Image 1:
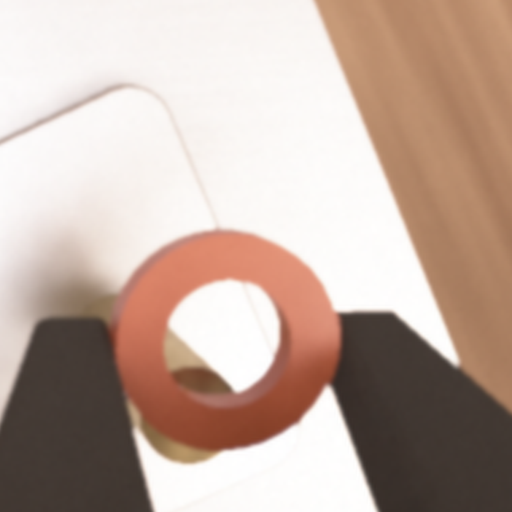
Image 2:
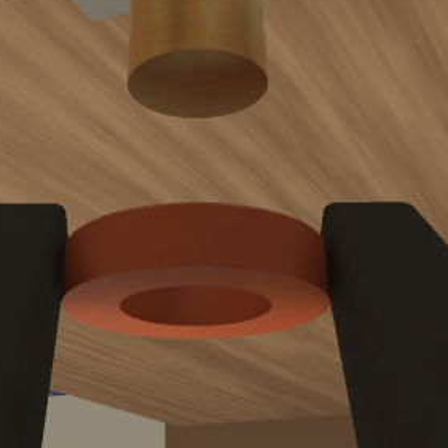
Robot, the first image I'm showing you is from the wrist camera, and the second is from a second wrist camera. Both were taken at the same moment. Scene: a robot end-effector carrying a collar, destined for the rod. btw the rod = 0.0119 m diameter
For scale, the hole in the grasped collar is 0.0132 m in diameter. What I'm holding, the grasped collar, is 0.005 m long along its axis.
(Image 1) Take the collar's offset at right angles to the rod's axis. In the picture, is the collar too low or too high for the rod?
It's too high in the picture.
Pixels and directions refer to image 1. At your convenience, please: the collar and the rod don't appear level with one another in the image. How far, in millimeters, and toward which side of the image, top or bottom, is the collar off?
Toward the top, 11.5 mm
